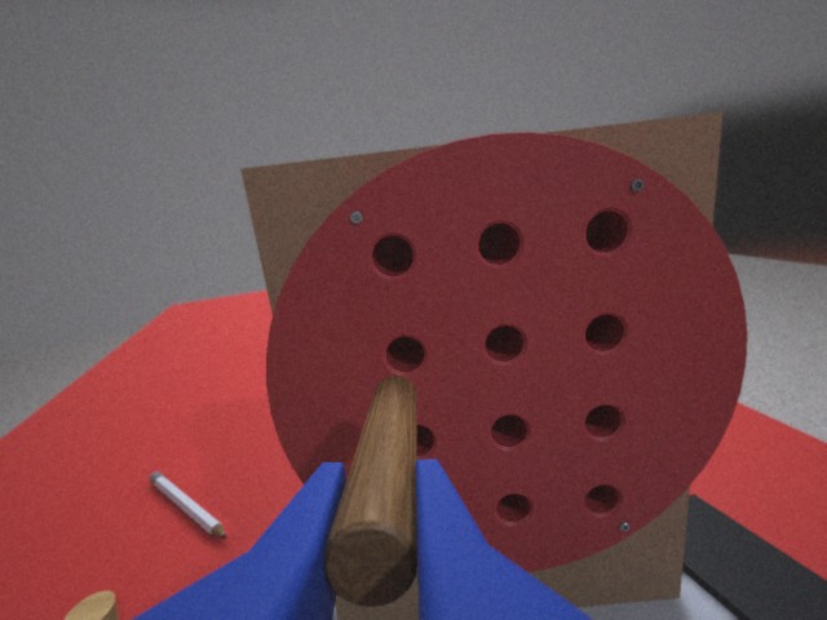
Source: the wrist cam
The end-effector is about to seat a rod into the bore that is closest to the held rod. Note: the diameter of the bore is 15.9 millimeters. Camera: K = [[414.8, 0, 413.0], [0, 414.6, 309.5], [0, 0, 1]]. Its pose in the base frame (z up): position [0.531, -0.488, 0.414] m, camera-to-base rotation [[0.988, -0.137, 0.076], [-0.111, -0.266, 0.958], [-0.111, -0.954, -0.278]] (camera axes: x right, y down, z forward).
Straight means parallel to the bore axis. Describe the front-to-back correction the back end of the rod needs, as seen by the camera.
Leaning away from the camera
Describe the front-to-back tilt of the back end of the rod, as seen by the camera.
Leaning toward the camera
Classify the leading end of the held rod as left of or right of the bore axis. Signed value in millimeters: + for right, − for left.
-2.9
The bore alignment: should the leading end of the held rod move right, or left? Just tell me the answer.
right
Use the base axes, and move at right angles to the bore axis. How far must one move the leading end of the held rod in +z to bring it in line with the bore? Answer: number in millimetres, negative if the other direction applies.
+2.1
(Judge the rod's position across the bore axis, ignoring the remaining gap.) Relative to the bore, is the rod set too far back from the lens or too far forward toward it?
Too far back from the lens, 2.6 mm.
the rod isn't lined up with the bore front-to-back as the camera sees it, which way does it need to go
forward, toward the camera
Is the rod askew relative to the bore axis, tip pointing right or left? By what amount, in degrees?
1° right
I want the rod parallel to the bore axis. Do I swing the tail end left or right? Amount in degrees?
1° right
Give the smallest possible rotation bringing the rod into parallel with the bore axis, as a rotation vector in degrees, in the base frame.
[9, -1, 0]
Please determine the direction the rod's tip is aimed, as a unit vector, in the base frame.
[0.10, 0.98, -0.16]
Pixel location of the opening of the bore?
(405, 355)
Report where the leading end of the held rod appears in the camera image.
(395, 395)
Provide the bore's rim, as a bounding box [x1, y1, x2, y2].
[385, 337, 424, 373]
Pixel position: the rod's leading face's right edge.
(414, 396)
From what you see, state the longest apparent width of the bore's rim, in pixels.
38
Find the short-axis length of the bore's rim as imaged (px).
36
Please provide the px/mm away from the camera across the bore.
2.3
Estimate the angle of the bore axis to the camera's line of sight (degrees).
22
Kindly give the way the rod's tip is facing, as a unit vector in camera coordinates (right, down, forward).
[0.01, -0.12, 0.99]
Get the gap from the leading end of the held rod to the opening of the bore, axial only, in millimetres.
29.9
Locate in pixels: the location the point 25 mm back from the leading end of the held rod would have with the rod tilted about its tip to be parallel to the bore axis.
(392, 437)
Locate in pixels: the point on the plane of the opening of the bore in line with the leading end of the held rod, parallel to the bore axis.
(397, 361)
